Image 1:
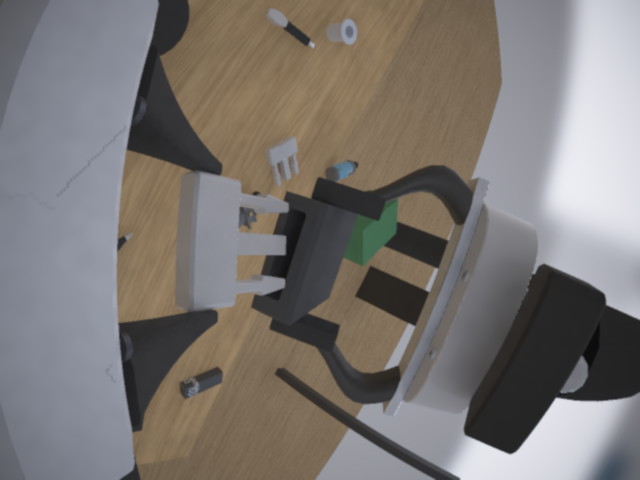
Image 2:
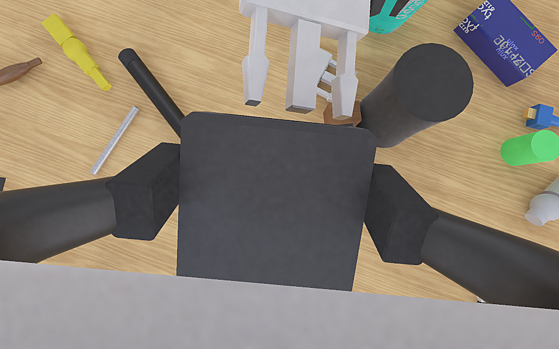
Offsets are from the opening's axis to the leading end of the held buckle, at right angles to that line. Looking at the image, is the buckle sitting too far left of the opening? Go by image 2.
No
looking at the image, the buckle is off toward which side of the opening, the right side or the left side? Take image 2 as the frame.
the right side
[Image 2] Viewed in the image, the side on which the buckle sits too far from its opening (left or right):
Right
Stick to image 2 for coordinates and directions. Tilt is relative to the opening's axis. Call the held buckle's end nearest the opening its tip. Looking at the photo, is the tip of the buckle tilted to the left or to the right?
To the right.
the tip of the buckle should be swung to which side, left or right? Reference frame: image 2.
left
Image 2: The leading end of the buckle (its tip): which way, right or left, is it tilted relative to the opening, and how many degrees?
Right, 2°
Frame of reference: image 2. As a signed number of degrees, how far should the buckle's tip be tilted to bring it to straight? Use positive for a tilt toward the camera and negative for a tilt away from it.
-14°
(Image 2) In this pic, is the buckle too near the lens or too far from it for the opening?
Too far
